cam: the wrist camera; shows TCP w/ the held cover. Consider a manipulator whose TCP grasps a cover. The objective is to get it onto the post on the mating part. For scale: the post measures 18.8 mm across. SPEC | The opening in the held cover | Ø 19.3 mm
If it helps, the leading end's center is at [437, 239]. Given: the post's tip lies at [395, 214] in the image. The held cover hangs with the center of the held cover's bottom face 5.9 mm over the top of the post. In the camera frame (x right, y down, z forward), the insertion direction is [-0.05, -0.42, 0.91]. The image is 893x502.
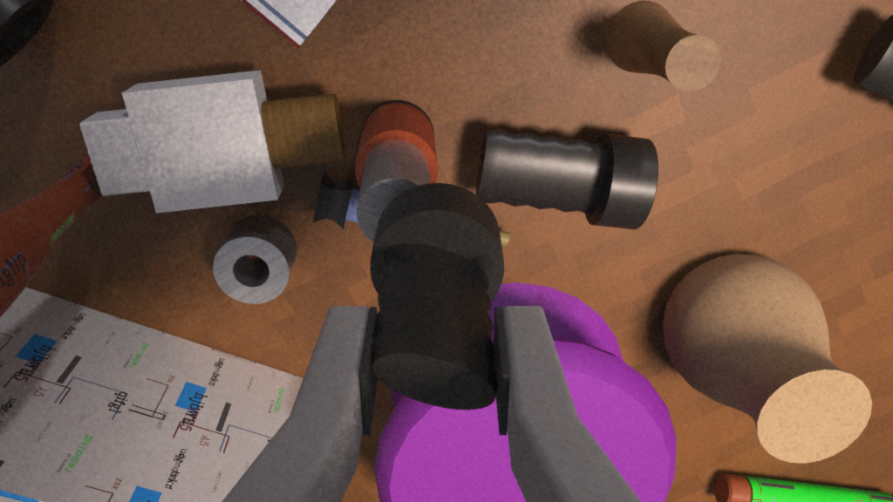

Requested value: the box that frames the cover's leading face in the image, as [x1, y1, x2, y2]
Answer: [375, 182, 500, 292]
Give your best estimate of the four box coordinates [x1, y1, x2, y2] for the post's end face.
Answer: [356, 178, 433, 248]
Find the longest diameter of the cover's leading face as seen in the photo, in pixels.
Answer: 124
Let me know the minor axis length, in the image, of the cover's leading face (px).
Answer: 109
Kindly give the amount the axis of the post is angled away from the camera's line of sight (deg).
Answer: 22
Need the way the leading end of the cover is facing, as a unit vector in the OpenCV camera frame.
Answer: [0.00, -0.49, 0.87]
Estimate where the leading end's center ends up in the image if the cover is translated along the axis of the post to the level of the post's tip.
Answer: [436, 230]
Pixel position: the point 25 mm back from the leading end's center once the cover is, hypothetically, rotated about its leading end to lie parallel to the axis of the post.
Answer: [442, 287]
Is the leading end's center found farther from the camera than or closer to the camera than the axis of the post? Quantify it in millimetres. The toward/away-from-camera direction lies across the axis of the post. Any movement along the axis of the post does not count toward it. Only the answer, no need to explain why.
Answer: 4.6 mm farther
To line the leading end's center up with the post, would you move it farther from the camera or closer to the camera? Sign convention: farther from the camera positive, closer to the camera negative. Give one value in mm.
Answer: -4.6
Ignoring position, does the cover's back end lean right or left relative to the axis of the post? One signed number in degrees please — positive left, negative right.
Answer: 3
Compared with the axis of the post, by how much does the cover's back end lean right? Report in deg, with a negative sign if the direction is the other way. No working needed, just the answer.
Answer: -3
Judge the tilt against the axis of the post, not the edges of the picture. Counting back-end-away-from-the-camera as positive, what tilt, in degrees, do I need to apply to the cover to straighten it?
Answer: -5 degrees
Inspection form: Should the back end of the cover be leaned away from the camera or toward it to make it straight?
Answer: The back end should be leaned 5° toward the camera.
